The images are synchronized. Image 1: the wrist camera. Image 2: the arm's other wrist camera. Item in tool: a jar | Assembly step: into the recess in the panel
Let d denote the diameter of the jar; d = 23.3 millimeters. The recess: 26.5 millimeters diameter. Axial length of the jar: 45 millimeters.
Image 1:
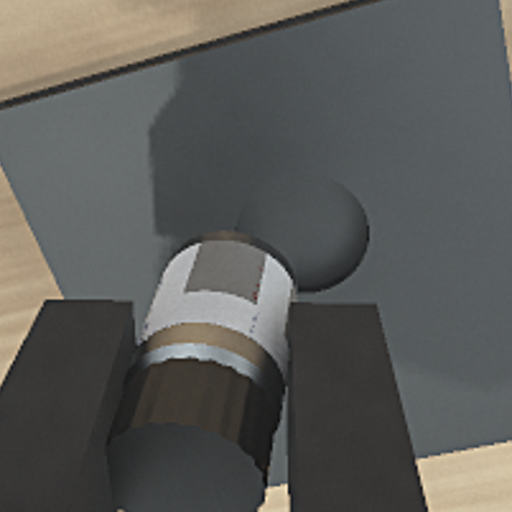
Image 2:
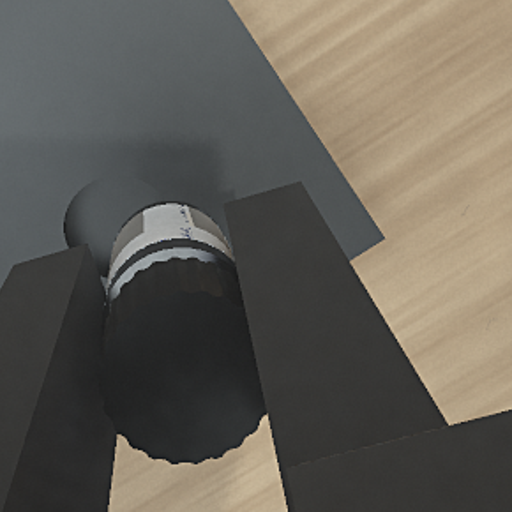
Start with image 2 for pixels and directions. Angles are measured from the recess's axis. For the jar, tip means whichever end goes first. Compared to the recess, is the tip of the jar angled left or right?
Left.
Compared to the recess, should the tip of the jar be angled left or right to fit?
Right.
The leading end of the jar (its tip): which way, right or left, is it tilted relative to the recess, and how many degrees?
Left, 2°
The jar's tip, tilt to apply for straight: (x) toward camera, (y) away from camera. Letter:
x
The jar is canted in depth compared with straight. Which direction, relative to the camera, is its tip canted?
Away from the camera
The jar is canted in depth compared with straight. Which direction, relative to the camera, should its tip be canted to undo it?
Toward the camera
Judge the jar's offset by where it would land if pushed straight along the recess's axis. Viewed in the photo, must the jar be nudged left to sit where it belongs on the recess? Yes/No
Yes
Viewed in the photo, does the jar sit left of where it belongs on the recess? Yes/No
No
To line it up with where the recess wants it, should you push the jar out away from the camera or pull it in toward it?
Push out
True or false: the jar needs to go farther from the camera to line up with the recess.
True
